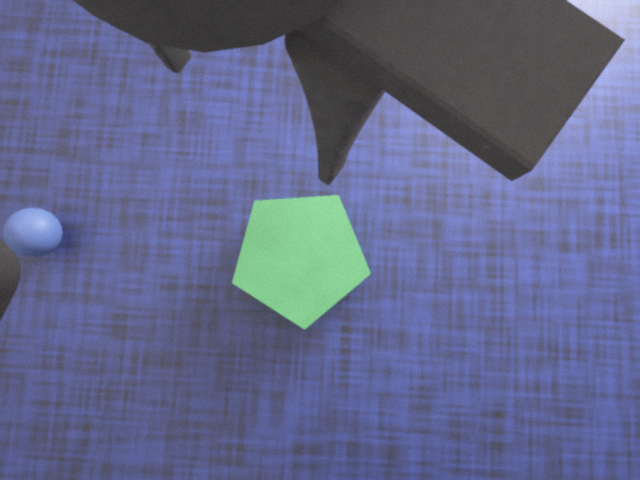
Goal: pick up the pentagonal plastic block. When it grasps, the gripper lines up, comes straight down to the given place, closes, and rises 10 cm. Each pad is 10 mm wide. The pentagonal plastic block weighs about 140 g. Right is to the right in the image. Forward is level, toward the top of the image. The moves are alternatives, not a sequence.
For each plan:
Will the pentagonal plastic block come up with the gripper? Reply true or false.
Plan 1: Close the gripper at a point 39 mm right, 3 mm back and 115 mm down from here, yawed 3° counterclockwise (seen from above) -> false
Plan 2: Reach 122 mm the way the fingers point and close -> false
